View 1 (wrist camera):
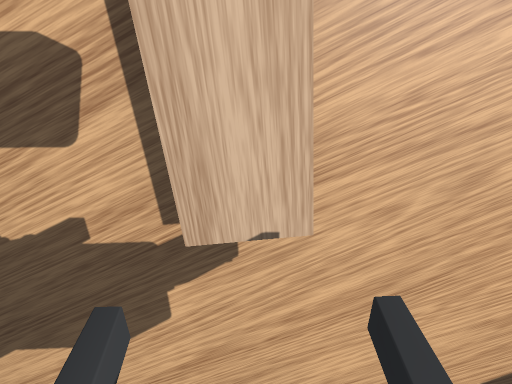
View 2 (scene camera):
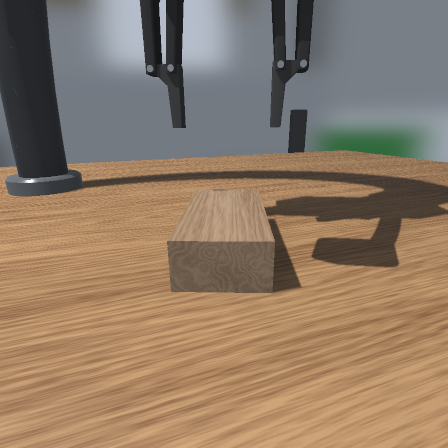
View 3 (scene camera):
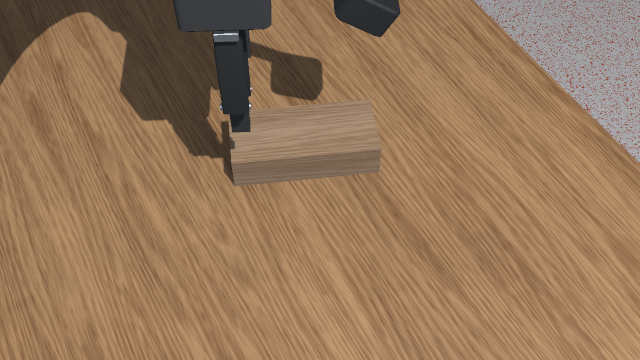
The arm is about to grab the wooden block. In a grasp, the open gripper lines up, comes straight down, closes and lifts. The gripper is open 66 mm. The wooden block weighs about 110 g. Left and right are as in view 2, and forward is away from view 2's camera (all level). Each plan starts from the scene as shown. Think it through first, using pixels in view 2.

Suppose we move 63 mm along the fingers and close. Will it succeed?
Open fingertips: (188, 206) and (266, 207)
Their height above the table: 17 mm
Way in: clear.
The fingers overlap it by 12 mm from their tips.
Width at the pads: 53 mm
Once gripped, the pads press on it about 5° from head-on.
Weight: about 110 g
Center of mass: (225, 228), 44 mm horizontally from the middle of where it's gripped
The pads can hold that.
Answer: Yes

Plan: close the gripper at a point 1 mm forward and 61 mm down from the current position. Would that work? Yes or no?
Open fingertips: (188, 204) and (267, 205)
Their height above the table: 19 mm
Way in: clear.
The fingers overlap it by 10 mm from their tips.
Width at the pads: 53 mm
Once gripped, the pads press on it head-on.
Weight: about 110 g
Center of mass: (225, 228), 44 mm horizontally from the middle of where it's gripped
The pads can hold that.
Answer: Yes
